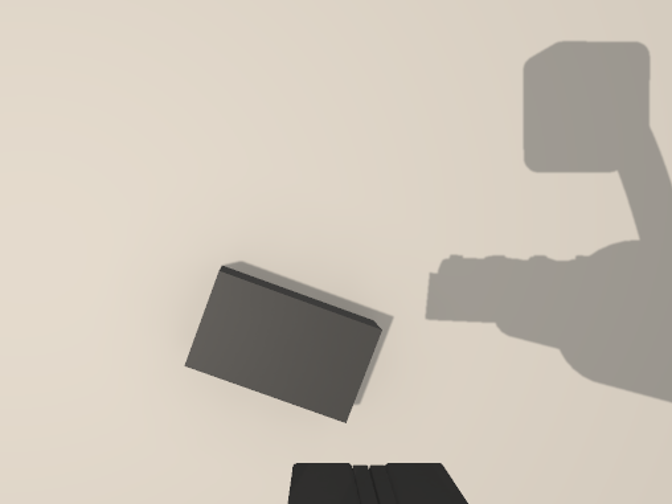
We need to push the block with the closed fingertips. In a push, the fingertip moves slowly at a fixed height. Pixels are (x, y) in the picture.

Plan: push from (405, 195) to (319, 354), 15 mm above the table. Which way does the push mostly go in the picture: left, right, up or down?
down

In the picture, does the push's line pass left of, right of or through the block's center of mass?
Right of it

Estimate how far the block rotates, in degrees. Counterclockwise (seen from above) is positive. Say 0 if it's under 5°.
-28
